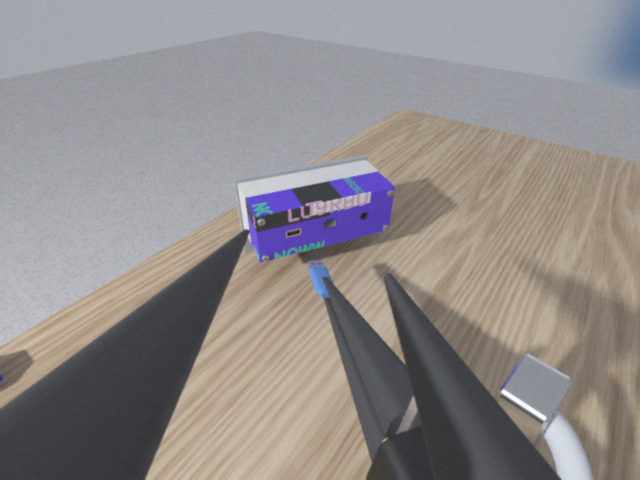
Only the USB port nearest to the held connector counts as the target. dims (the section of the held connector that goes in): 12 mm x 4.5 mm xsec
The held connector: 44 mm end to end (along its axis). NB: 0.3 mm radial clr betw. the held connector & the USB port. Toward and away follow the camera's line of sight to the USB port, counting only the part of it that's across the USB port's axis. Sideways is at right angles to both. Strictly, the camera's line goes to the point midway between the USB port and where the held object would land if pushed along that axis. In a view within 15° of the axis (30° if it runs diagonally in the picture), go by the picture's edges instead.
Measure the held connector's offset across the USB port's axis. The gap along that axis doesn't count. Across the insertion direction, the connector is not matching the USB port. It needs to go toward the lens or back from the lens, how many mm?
Toward the lens, 4.2 mm.
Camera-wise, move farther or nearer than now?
Nearer
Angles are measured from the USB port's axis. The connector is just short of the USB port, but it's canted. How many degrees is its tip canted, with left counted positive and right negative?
-5.6°
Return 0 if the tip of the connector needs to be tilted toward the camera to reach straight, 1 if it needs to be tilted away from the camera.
0
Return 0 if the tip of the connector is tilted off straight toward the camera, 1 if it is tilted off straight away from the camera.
1
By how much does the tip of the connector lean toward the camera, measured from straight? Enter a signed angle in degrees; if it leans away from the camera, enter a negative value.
-10.0°
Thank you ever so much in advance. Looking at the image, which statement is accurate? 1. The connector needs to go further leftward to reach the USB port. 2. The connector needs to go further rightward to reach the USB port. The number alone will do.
1
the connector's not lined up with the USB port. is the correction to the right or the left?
to the left
